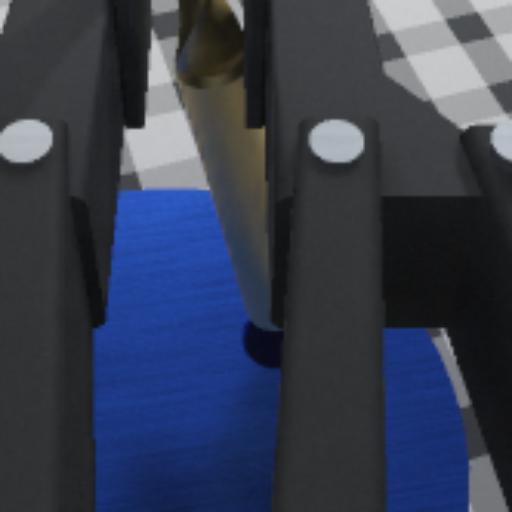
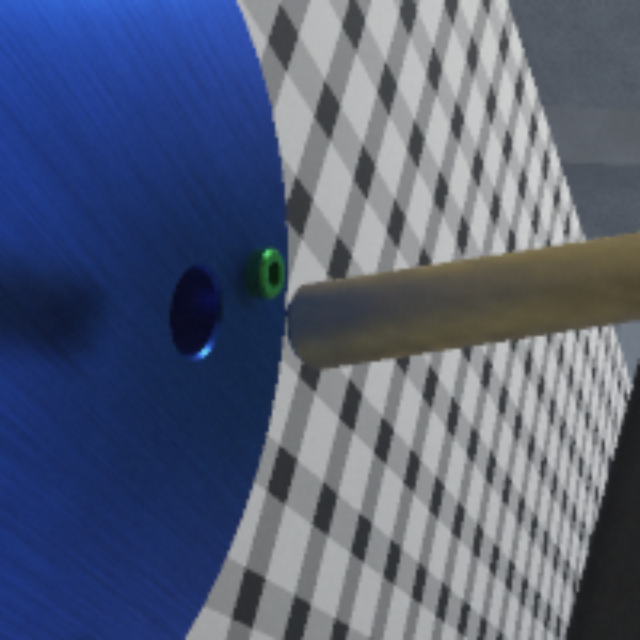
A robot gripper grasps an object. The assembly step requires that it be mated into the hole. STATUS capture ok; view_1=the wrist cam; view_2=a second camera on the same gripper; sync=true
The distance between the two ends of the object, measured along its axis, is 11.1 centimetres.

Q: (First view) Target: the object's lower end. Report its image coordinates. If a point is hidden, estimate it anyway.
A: (278, 306)

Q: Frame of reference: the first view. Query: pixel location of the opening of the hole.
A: (275, 337)

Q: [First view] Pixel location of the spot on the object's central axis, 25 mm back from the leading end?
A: (248, 193)

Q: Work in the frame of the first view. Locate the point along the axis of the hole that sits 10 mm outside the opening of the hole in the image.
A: (277, 303)

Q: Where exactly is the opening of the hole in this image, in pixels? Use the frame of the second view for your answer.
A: (197, 312)

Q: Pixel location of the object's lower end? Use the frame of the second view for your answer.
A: (304, 328)

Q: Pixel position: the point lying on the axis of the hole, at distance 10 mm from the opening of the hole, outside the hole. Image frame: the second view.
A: (291, 315)

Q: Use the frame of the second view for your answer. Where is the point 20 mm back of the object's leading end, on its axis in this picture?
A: (485, 300)

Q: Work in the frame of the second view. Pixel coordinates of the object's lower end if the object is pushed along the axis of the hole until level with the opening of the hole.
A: (191, 324)

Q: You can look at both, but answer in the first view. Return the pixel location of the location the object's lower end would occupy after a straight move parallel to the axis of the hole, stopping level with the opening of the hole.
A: (276, 348)

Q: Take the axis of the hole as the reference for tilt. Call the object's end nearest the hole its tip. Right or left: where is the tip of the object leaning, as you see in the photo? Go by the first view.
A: right

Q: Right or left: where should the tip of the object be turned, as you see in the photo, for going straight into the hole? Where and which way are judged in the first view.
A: left

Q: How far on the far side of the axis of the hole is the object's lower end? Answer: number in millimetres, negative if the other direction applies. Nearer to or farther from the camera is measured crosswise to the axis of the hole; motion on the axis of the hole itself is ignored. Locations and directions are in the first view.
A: -1.7

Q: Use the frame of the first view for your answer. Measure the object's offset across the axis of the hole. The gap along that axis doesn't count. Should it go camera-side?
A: No.

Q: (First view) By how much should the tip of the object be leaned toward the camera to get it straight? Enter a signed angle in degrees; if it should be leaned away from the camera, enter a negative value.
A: -4.5°

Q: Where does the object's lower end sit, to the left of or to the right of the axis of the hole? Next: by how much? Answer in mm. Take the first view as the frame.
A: 0.2 mm right

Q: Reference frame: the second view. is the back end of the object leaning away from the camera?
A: no

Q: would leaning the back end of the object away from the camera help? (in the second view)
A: yes

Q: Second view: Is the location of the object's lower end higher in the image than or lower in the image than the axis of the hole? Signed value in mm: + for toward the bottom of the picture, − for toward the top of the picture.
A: 1.4

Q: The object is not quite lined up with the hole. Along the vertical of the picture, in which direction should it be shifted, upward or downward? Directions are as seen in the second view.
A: Upward
